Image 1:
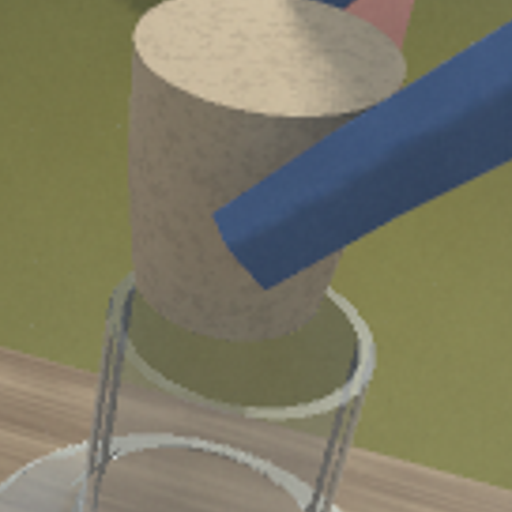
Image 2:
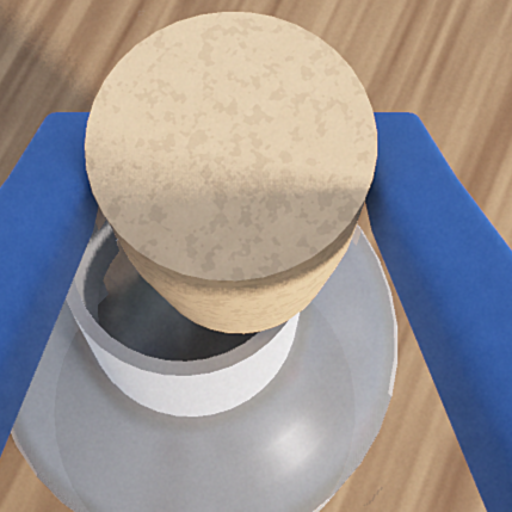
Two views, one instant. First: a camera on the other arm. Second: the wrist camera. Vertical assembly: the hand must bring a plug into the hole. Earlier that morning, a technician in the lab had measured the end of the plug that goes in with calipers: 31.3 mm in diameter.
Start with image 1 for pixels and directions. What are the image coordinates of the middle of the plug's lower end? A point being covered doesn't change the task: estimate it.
(227, 278)
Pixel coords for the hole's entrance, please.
(240, 327)
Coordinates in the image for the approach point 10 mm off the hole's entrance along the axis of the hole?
(253, 267)
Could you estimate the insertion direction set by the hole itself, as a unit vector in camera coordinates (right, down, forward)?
[-0.09, 0.84, 0.53]
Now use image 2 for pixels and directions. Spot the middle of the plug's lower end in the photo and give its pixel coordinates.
(240, 241)
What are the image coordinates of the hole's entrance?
(183, 247)
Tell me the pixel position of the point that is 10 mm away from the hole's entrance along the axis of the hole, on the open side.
(181, 227)
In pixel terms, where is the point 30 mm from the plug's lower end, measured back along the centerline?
(232, 159)
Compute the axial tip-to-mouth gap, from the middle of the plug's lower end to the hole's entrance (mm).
2 mm
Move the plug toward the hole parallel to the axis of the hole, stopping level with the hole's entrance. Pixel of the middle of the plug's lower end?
(239, 245)
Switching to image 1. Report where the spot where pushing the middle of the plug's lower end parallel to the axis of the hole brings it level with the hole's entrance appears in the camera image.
(224, 291)
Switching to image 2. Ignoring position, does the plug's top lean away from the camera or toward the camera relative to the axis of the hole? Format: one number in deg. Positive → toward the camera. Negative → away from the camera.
-2
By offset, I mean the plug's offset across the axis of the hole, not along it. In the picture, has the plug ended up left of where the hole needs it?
No
